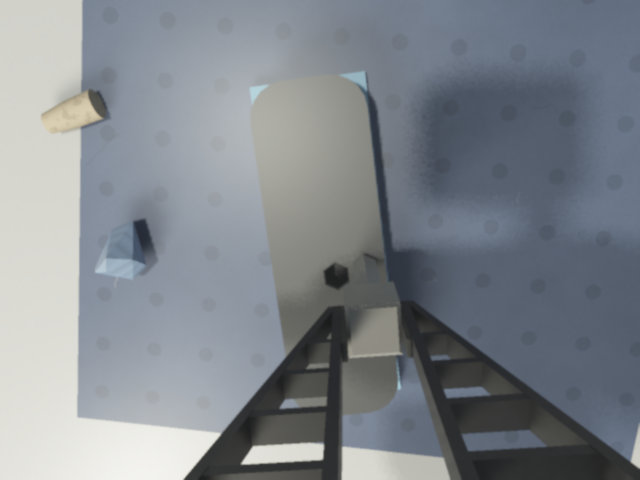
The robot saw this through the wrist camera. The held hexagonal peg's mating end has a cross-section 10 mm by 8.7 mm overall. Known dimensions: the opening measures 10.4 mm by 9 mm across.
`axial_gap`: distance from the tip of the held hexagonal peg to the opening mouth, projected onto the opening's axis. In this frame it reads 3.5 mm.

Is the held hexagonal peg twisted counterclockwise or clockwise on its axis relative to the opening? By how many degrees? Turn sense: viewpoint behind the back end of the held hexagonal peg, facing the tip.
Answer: 2 deg clockwise
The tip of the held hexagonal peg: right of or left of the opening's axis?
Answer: right
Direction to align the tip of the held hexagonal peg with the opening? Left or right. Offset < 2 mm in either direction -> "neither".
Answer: left
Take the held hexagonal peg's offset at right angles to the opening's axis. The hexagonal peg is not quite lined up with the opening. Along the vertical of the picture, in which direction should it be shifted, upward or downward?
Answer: Downward
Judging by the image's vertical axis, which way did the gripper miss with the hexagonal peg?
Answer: Up
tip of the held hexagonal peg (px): (364, 267)
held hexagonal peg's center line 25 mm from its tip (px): (367, 284)
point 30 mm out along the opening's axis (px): (335, 298)
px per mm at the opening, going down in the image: 2.5
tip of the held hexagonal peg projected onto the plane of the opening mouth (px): (364, 265)
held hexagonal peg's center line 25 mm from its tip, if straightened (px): (367, 284)
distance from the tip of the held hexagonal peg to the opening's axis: 11.3 mm
